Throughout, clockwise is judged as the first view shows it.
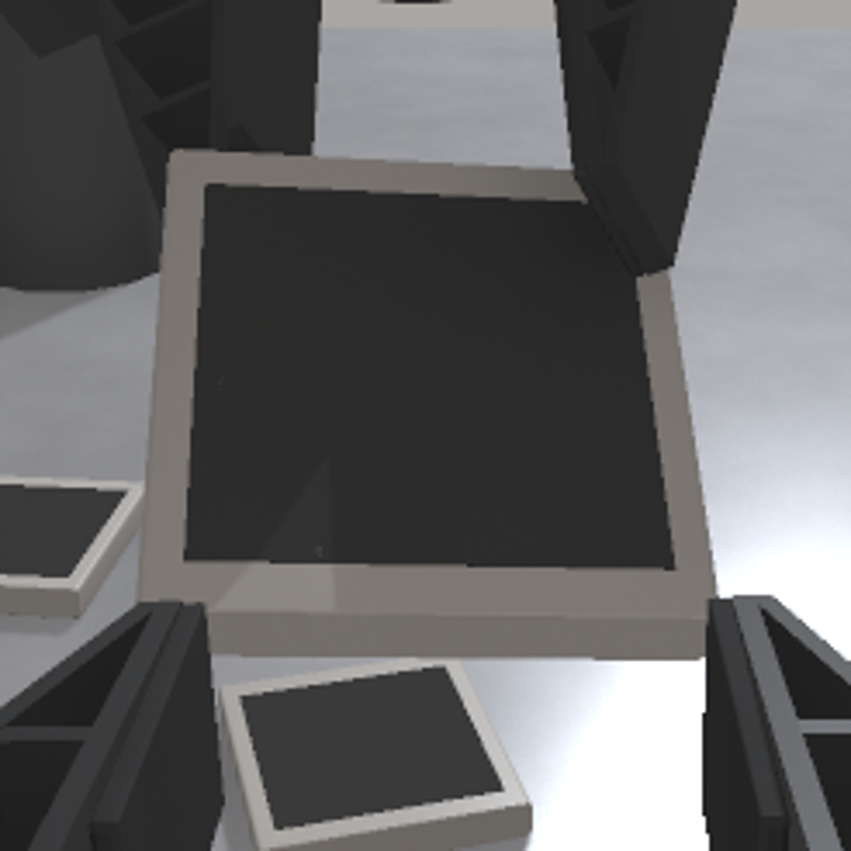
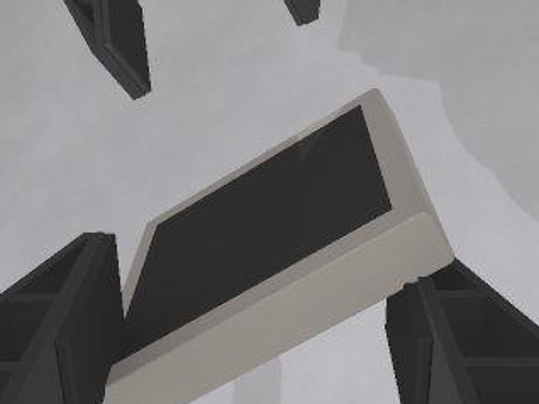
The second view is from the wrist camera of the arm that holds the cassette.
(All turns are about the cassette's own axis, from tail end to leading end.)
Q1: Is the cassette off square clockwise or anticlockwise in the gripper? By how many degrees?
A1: 31 degrees clockwise

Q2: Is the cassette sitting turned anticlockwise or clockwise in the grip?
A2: clockwise
